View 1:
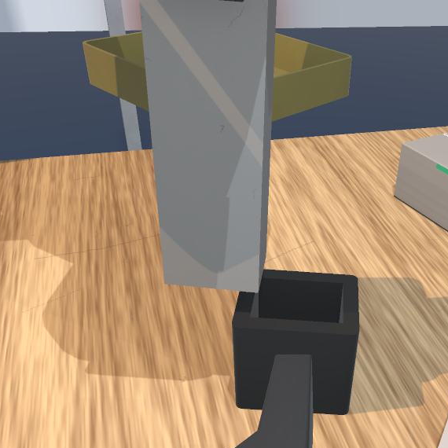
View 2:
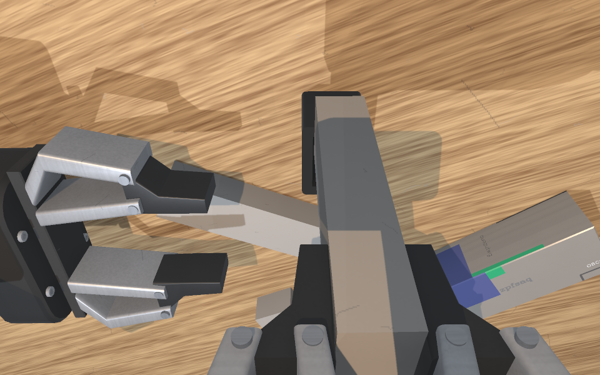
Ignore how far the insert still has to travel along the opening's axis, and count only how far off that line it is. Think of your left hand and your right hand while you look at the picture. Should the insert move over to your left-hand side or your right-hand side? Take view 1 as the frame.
It should move over to the right-hand side.
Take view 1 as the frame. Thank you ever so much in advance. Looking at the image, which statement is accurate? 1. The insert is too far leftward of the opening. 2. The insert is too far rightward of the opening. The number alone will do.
1
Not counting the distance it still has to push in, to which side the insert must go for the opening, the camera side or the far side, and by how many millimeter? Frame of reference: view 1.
To the camera side, 3.2 mm.
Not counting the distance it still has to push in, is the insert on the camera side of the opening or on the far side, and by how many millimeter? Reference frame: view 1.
On the far side, 3.2 mm.
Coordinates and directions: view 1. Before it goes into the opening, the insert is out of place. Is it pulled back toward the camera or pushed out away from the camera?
Pushed out
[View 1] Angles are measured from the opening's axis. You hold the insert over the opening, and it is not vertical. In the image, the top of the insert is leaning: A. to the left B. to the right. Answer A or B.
B
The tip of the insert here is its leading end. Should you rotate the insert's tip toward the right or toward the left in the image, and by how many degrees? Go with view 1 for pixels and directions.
Toward the right, 2°
